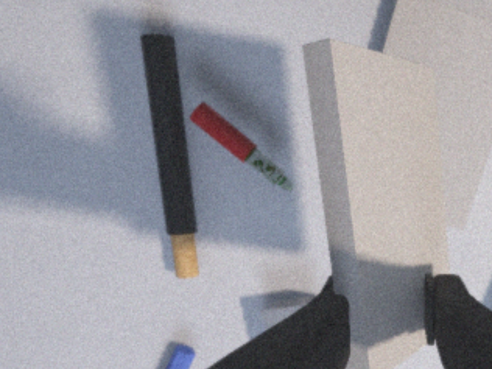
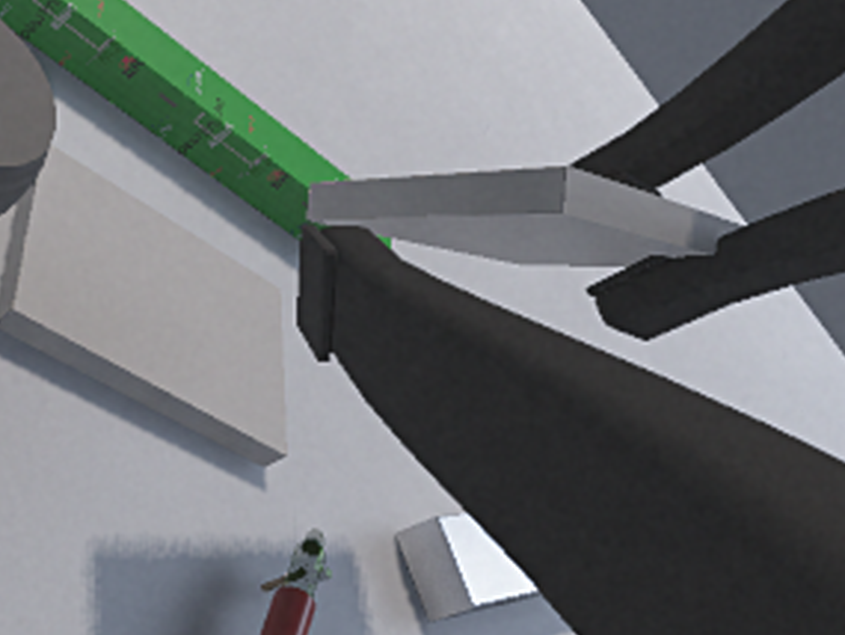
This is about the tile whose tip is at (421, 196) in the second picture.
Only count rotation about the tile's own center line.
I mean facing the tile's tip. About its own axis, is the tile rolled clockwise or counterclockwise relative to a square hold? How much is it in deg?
29° clockwise

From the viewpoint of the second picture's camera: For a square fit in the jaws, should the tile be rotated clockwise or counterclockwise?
Counterclockwise

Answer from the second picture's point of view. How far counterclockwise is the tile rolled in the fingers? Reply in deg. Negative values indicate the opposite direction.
-29

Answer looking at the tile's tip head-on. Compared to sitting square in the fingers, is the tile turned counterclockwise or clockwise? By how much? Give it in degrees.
29° clockwise
